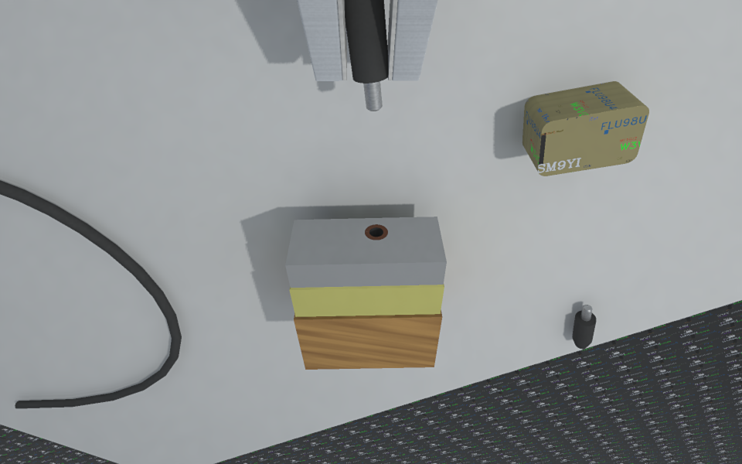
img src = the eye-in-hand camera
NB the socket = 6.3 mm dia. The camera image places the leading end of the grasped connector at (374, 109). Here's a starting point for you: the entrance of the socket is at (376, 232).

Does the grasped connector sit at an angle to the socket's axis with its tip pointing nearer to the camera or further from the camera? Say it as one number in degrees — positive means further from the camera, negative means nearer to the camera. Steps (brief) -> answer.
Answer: If it were straight, the grasped connector would be seen about 64° from end-on
It's seen about 67° from end-on
Its rear end leans 67 - 64 = 3° further from the camera, so its tip points nearer to the camera
Answer: -3
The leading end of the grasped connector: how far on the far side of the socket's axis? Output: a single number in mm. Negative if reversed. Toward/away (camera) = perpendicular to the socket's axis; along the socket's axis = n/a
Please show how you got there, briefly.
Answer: Tip at (374, 109), socket at (376, 232)
Gap along the axis ≈ 59.7 mm
Pushed straight in, it lands at (376, 238)
Its miss has a component of 6.4 px nearer to the camera
Scale that way ≈ 1.55 px/mm
Offset = 6.4 / 1.55 = 4.1 mm
Answer: -4.1
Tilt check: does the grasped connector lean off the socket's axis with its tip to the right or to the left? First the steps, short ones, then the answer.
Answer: Tip at (374, 109)
30 mm back along its center line: (364, 10)
If it were straight, that would be at (373, 11)
The difference has a component of 9.0 px to the left
At about 3.46 px/mm, that's 9.0 / 3.46 = 2.6 mm
Its rear end leans asin(2.6 / 30) = 5° that way, so its tip points to the right
Answer: Right
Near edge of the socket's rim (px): (376, 237)
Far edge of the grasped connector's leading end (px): (374, 106)
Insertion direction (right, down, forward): [0.02, 0.75, 0.66]
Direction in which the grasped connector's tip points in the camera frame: [0.11, 0.77, 0.63]
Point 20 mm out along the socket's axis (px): (375, 195)
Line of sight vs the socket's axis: 48°
